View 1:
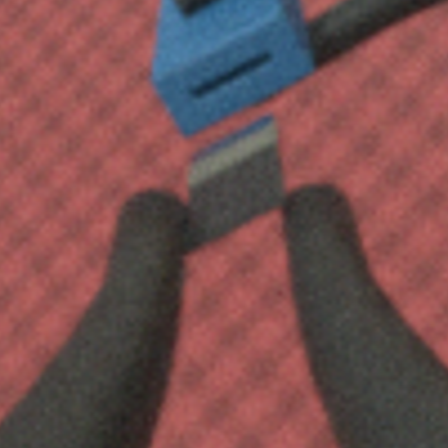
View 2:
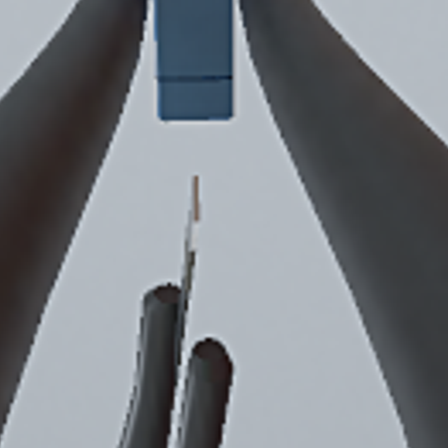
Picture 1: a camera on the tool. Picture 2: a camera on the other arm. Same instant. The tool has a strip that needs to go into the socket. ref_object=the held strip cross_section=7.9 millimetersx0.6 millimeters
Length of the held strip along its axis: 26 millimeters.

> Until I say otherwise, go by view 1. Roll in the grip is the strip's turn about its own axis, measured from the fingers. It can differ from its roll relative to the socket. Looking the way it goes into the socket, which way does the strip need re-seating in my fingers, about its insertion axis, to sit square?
Clockwise

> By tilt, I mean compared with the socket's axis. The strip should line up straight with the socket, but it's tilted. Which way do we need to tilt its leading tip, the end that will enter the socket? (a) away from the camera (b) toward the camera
b
